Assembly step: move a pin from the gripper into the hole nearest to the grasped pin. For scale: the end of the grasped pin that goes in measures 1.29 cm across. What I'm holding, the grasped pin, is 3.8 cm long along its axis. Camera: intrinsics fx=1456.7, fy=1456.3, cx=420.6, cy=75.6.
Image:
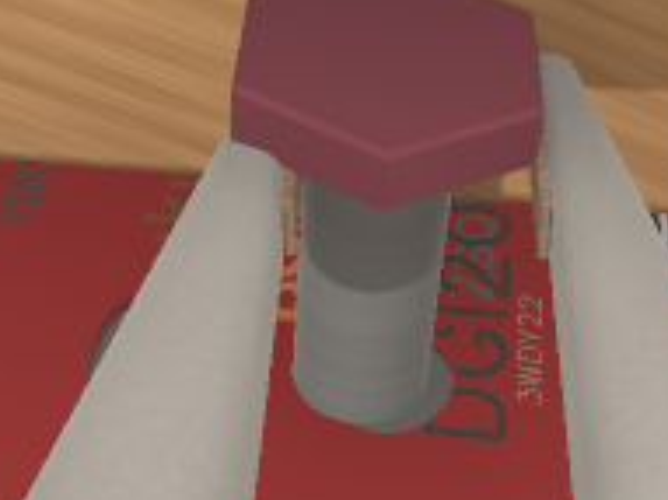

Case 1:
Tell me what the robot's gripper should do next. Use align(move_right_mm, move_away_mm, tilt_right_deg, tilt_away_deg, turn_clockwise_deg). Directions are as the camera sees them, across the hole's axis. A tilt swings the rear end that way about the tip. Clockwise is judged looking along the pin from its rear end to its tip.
align(2.6, 0.7, -2, -10, 0)
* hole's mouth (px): (386, 373)
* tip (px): (359, 370)
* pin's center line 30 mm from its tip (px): (383, 124)
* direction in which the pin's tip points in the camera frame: [-0.09, 0.80, 0.59]
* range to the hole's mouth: 14.4 cm
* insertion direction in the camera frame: [-0.05, 0.69, 0.72]
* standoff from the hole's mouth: 1 mm
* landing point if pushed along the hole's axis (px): (359, 378)
